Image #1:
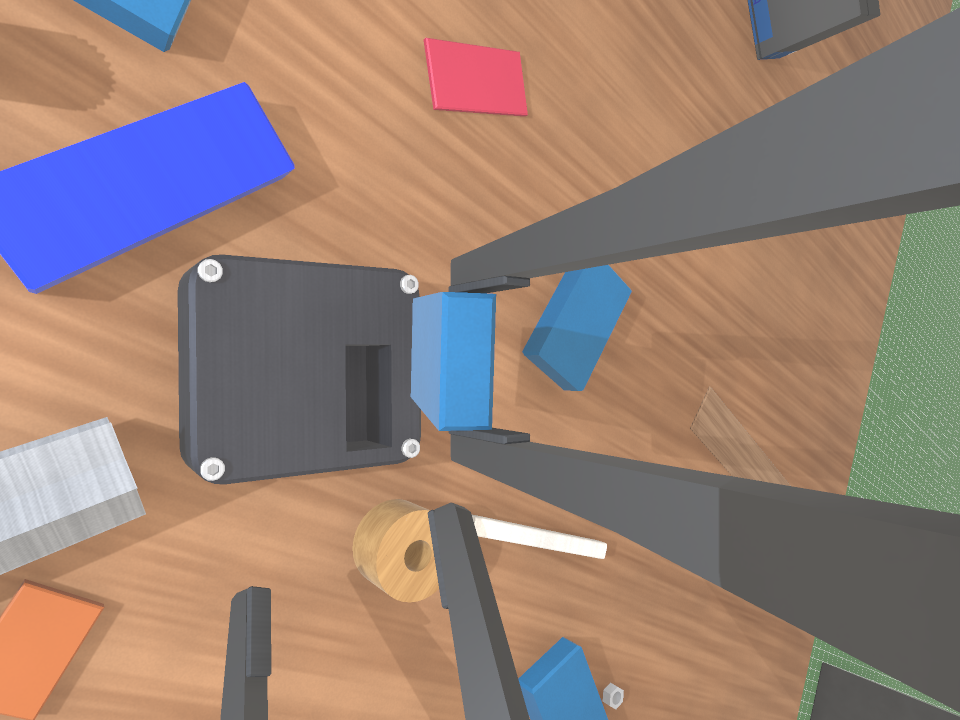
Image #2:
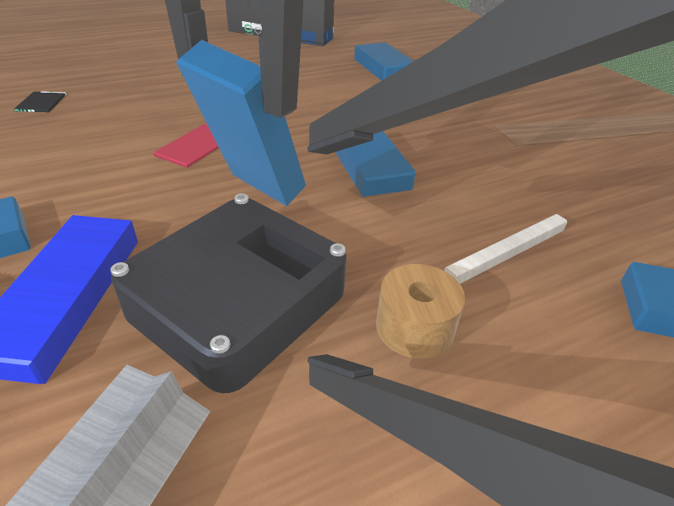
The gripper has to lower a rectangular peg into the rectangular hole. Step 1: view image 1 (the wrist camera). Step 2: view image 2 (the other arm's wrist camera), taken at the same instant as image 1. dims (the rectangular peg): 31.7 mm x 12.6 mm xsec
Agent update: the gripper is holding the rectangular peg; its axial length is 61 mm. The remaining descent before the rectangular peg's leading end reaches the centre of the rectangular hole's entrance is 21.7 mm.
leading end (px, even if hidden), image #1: [430, 348]
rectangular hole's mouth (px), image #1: [369, 397]
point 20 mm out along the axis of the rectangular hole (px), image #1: [395, 400]
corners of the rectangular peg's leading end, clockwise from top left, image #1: [416, 302], [447, 303], [444, 392], [414, 392]
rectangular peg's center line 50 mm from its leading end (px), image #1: [459, 359]
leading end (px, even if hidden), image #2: [269, 181]
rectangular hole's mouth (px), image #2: [280, 250]
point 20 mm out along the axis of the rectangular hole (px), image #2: [278, 212]
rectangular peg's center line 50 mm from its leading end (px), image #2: [231, 89]
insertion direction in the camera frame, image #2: [-0.03, 0.76, 0.65]
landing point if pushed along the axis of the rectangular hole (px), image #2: [271, 222]
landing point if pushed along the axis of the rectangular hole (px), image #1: [400, 349]

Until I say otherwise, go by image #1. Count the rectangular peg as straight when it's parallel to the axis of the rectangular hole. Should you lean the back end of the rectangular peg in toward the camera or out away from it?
away

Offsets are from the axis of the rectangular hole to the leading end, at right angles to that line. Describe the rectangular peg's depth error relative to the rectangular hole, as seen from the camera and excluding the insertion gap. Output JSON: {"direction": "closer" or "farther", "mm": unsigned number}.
{"direction": "farther", "mm": 11.0}

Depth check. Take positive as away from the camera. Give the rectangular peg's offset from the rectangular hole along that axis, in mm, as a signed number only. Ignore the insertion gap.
+11.0

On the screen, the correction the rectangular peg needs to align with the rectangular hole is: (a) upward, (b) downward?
(b) downward

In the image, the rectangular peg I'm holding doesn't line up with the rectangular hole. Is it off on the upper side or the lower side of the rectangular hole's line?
upper

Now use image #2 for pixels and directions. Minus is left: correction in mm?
3.1 mm

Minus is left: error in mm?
-3.1 mm
